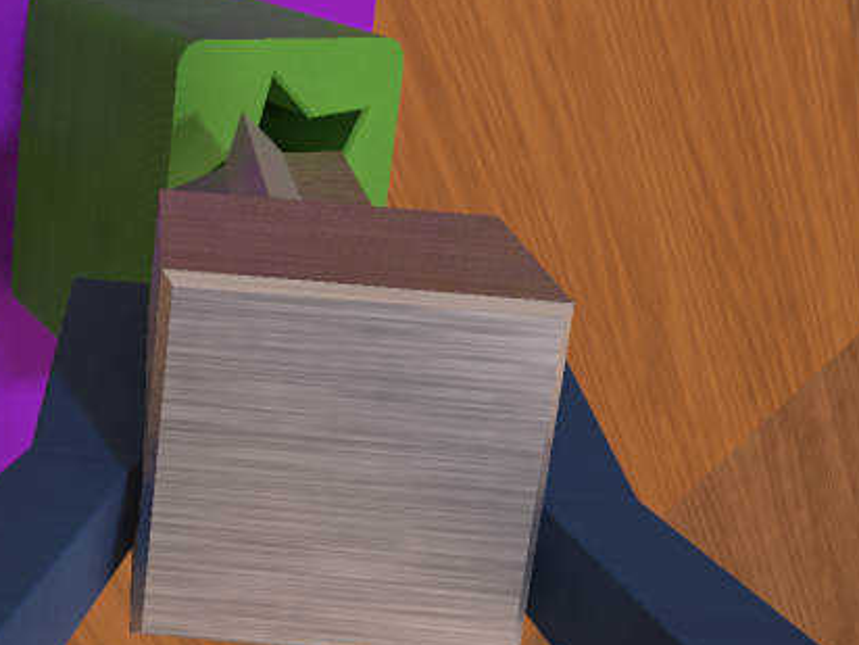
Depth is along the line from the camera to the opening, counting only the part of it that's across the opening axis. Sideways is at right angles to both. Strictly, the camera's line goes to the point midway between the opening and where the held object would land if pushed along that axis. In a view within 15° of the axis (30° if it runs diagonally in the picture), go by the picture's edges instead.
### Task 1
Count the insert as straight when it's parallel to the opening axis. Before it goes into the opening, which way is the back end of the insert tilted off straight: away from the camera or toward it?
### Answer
The back end is tilted 26° toward the camera.
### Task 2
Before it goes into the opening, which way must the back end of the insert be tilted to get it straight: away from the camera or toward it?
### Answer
The back end must be tilted 26° away from the camera.
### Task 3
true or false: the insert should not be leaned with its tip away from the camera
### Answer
true
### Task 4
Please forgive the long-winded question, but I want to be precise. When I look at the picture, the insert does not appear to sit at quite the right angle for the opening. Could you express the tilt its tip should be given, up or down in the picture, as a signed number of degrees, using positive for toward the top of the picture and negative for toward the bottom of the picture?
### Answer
-12°
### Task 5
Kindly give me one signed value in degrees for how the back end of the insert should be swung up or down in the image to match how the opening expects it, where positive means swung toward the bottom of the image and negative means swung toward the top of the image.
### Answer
-12°
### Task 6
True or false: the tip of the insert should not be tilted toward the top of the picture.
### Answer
True
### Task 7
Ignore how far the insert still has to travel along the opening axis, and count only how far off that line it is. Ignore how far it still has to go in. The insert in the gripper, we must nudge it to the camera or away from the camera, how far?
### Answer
Away from the camera, 14 mm.
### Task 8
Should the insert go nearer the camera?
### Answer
No
